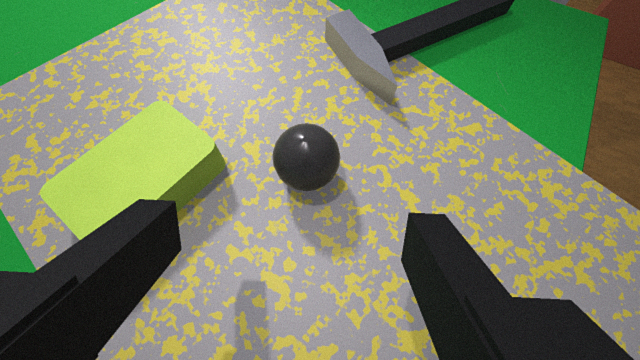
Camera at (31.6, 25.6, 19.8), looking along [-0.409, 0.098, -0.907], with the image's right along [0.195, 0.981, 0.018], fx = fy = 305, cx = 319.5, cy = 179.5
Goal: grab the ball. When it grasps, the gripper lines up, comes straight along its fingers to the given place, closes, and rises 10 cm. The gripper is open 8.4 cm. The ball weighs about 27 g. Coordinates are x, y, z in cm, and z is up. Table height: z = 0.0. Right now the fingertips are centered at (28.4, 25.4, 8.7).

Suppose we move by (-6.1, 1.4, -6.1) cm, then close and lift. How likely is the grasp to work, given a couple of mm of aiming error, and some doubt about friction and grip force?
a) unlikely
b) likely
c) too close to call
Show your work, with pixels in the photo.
Open fingertips: (239, 157) and (370, 163)
Their height above the table: 2.6 cm
Way in: clear.
The fingers overlap it by 1.6 cm from their tips.
Width at the pads: 4.0 cm
Once gripped, the pads press on it about 15° from head-on.
Weight: about 27 g
Center of mass: (306, 157)
The pads can hold that.
Answer: b

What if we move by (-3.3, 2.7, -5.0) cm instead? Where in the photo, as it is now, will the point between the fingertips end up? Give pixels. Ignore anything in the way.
(334, 189)

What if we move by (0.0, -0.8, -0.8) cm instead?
(272, 239)

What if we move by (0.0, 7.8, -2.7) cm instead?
(456, 214)

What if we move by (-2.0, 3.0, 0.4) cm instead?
(356, 165)

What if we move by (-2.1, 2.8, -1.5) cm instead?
(346, 182)

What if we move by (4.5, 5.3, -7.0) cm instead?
(410, 325)

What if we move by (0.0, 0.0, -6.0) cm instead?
(299, 259)
